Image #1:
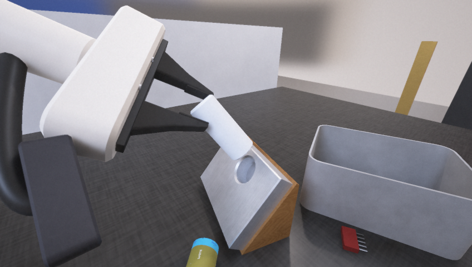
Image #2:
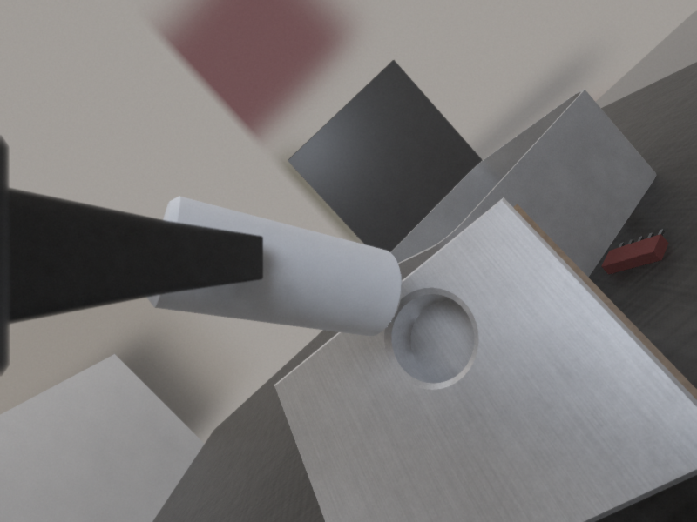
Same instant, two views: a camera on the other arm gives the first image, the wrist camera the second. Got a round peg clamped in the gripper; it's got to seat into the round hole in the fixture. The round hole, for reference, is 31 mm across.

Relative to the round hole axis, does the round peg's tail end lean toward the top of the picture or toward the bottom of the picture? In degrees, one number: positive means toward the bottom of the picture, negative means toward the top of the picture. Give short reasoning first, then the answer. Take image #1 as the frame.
Tip at (243, 151)
50 mm back along its center line: (213, 117)
If it were straight, that would be at (206, 132)
The difference has a component of 17.8 px toward the top of the picture
At about 0.99 px/mm, that's 17.8 / 0.99 = 18.0 mm
Its tail end leans asin(18.0 / 50) = 21° that way, so its tip points toward the bottom of the picture
So: -21
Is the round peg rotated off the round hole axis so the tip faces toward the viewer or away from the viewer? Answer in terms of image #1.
Toward
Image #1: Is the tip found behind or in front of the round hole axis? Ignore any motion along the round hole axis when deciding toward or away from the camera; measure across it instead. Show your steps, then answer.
Image #1: tip at (243, 151), round hole at (244, 169)
Image #2: tip at (378, 293), round hole at (428, 337)
Let g be the gap along the axis, d the offset away from image #1's camera, and s the offset downward in image #1
s ≈ -17.6 mm
In image #1 it looks 8.9 mm out along the axis: 0.77 g + 0.63 d + 0.03 s = 8.9
In image #2 it looks -11.8 mm across the axis (down is positive): 0.87 d + 0.5 s = -11.8
Solving: g = 15.1 mm, d = -3.4 mm
So: In front
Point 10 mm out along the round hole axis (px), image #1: (238, 166)
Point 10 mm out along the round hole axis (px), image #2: (415, 334)
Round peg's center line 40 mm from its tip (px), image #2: (267, 271)
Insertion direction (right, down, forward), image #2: [0.56, 0.22, 0.80]
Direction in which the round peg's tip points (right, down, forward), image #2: [0.86, 0.20, 0.47]
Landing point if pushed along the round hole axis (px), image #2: (399, 299)
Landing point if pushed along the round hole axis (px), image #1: (252, 156)
